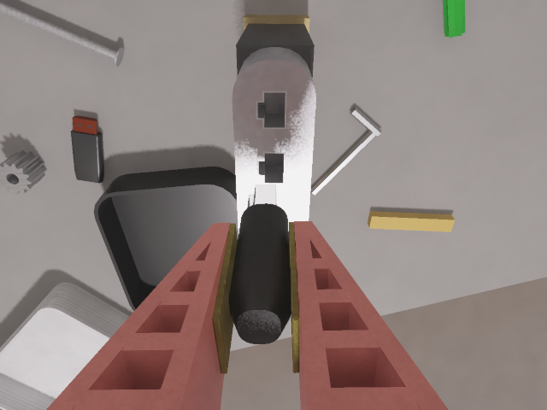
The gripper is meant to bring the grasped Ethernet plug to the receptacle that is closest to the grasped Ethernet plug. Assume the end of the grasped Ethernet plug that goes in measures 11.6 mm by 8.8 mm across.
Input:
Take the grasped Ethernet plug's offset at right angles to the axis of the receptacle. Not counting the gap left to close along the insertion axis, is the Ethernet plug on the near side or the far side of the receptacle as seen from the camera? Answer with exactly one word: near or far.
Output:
far
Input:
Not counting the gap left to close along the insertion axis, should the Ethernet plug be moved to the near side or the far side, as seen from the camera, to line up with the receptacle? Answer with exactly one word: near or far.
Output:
near
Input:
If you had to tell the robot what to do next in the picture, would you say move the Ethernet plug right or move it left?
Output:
I'd say move it right.
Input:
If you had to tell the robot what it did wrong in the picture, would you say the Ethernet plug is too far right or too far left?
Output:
I'd say it's too far left.
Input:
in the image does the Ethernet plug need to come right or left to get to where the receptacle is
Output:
right
